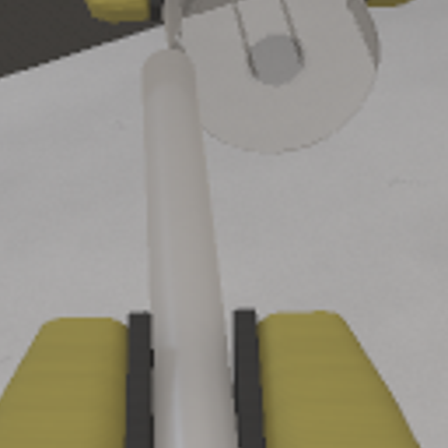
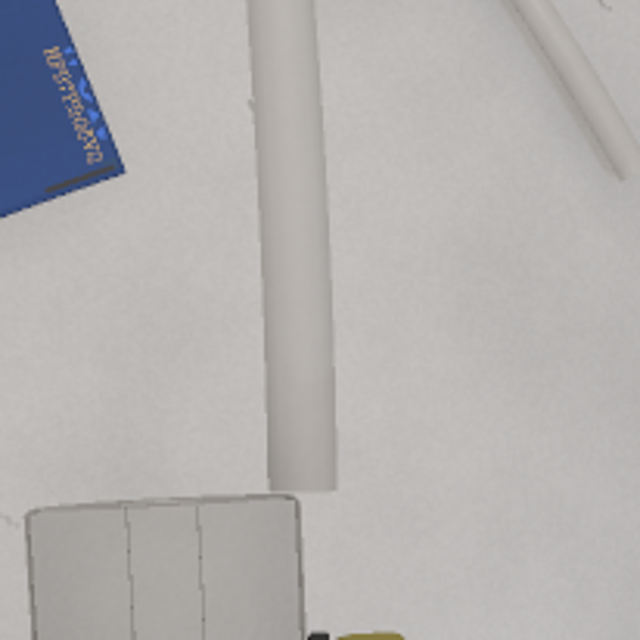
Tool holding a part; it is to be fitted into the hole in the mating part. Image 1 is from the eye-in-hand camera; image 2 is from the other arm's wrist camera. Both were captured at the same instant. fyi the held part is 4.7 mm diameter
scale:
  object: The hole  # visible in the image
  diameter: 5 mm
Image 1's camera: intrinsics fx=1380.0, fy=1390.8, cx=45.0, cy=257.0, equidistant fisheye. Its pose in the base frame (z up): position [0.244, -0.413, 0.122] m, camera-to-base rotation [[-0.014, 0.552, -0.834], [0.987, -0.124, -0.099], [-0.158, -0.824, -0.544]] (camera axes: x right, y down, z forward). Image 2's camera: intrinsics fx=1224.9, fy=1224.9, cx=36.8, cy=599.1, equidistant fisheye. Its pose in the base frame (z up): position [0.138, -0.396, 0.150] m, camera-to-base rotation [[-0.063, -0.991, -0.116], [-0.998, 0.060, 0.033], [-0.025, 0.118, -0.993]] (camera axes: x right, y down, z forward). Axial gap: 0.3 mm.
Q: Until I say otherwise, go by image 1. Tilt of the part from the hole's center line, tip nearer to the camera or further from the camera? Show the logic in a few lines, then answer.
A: Tip at (168, 73)
30 mm back along its center line: (182, 250)
If it were straight, that would be at (195, 269)
The difference has a component of 20.9 px nearer to the camera
At about 12.03 px/mm, that's 20.9 / 12.03 = 1.7 mm
Its back end leans asin(1.7 / 30) = 3° that way, so its tip points further from the camera
=> Further
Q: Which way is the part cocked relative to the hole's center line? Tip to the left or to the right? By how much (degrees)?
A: 1° right
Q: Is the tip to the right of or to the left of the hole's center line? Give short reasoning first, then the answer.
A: Tip at (168, 73), hole at (276, 63)
Gap along the axis ≈ 0.3 mm
Pushed straight in, it lands at (168, 72)
Its miss has a component of 108.1 px to the left
Scale that way ≈ 11.32 px/mm
Offset = 108.1 / 11.32 = 9.5 mm
=> Left
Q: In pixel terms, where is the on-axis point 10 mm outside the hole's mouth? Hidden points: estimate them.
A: (292, 117)
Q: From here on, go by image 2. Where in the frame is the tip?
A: (302, 490)
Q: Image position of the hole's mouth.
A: (161, 501)
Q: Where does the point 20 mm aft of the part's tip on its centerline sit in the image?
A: (292, 196)
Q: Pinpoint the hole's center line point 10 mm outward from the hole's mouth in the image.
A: (152, 354)
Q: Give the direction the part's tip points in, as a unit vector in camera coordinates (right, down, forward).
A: [0.04, 0.99, 0.16]
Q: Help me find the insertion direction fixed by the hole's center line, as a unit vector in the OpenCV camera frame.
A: [0.06, 0.99, 0.10]
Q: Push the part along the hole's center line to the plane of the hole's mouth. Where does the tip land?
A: (302, 494)
